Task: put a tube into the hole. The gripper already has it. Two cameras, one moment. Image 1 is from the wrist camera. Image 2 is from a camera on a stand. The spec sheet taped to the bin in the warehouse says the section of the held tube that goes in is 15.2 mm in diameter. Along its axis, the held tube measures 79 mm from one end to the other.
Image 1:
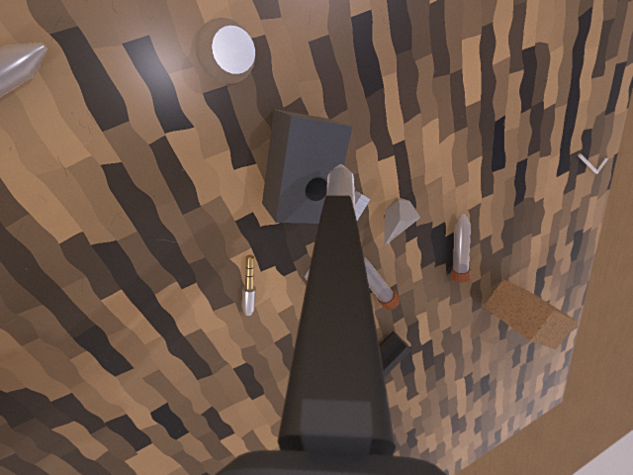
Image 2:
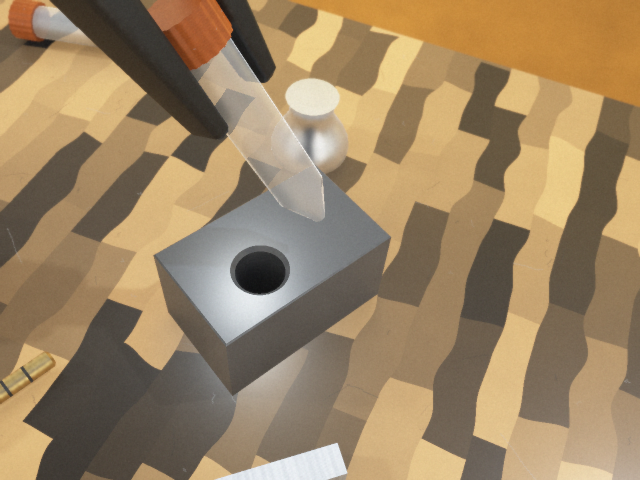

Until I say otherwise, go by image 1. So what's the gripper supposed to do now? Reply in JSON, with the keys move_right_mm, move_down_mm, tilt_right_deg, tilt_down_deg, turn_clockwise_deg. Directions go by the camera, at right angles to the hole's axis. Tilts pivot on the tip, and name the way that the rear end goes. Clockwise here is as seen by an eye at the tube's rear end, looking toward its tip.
{"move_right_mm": -8.1, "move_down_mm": 19.1, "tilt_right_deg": 24, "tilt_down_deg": -15, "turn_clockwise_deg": 0}
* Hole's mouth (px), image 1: x=317, y=190
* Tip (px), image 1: x=340, y=166
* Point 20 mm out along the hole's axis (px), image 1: x=330, y=200
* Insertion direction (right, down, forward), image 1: [-0.38, -0.42, 0.83]
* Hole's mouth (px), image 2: x=260, y=269
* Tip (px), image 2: x=319, y=216
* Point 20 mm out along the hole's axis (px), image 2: x=258, y=232
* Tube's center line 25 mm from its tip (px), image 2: x=282, y=164
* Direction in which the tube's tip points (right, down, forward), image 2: [0.43, 0.59, 0.68]
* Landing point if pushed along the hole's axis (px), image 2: x=317, y=247
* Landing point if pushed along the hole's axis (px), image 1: x=329, y=160
